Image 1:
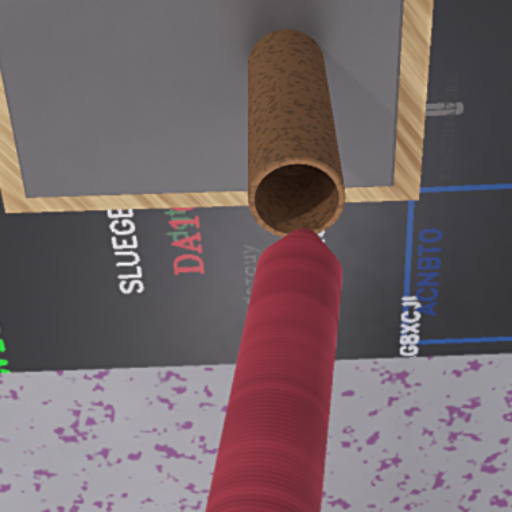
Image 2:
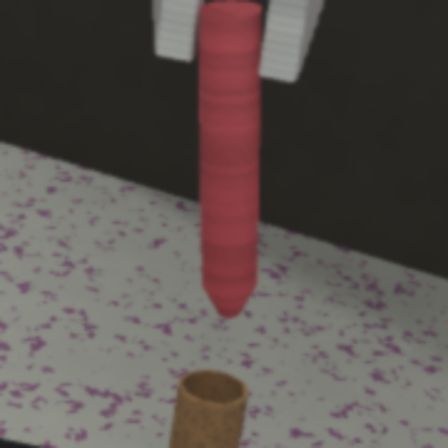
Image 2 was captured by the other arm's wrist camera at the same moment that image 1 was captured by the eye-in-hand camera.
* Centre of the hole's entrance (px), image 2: (213, 386)
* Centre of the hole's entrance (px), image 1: (296, 199)
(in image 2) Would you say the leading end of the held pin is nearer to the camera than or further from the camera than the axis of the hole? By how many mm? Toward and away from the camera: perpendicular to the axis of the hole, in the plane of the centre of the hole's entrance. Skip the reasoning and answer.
Further, 4.2 mm
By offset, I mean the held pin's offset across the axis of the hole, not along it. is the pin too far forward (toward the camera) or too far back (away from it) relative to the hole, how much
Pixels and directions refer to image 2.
too far back, 4.2 mm
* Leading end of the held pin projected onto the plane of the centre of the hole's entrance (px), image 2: (218, 379)
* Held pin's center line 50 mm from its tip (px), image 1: (266, 490)
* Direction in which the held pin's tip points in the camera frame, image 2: [0.02, 0.81, 0.58]
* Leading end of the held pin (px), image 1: (304, 241)
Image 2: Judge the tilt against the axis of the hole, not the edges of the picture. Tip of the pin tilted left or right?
Right
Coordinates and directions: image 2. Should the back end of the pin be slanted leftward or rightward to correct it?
It should be slanted rightward.
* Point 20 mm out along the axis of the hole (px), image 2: (225, 316)
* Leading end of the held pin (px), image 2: (229, 313)
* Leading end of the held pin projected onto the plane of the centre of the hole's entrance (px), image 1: (298, 180)
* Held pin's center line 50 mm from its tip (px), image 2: (229, 113)
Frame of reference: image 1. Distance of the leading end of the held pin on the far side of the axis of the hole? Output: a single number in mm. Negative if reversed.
-4.2
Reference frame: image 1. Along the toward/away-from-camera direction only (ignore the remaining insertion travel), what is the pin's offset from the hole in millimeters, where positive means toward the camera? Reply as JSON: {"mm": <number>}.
{"mm": 4.2}
